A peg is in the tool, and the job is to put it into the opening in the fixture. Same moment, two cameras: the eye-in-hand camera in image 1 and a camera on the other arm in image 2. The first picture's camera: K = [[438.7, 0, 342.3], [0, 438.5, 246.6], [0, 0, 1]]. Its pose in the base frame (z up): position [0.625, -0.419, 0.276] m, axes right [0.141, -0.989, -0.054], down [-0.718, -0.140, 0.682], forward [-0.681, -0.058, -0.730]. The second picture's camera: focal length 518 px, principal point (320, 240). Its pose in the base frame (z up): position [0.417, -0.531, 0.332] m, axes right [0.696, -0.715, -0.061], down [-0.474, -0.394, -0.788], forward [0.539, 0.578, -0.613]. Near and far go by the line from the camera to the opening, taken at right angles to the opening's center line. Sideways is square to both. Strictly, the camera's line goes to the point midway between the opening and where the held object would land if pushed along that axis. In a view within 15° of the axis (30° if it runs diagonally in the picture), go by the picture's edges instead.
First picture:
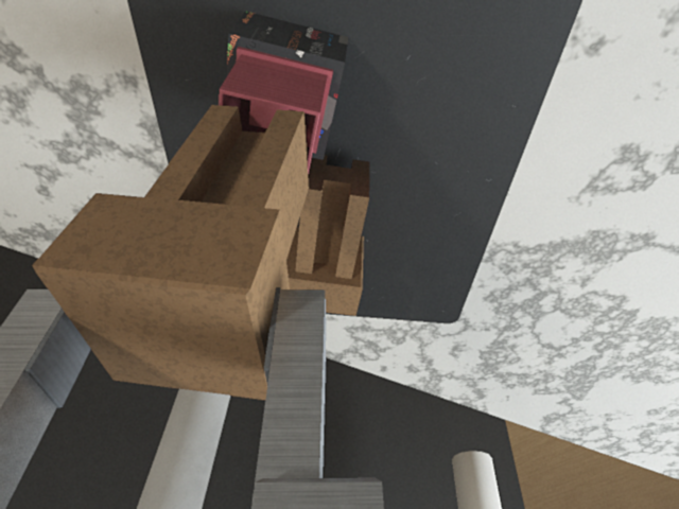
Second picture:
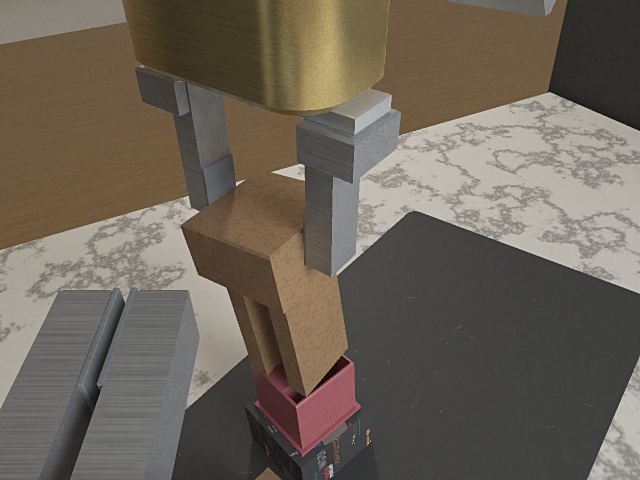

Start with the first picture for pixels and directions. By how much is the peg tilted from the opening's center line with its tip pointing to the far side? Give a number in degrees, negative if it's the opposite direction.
-3

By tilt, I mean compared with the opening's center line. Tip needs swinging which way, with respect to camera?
Away from the camera.

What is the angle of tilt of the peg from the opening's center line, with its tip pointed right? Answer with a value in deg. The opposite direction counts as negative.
4

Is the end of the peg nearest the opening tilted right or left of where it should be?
right

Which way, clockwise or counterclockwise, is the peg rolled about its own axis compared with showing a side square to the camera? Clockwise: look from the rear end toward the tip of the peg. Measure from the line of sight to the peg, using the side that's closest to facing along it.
counterclockwise

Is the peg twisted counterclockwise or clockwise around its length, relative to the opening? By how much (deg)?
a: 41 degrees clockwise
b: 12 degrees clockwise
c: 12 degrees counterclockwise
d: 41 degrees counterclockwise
c

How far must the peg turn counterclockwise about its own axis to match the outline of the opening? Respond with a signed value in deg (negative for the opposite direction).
-12
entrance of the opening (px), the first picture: (265, 145)
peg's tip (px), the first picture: (263, 149)
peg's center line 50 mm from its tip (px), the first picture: (223, 231)
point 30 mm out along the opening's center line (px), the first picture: (250, 187)
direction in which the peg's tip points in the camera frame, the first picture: [0.13, -0.69, 0.71]
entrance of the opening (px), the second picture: (301, 361)
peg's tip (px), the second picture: (300, 357)
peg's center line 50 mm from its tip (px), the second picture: (283, 285)
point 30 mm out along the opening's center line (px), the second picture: (296, 322)
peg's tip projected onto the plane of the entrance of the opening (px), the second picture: (301, 361)
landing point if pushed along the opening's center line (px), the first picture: (264, 145)
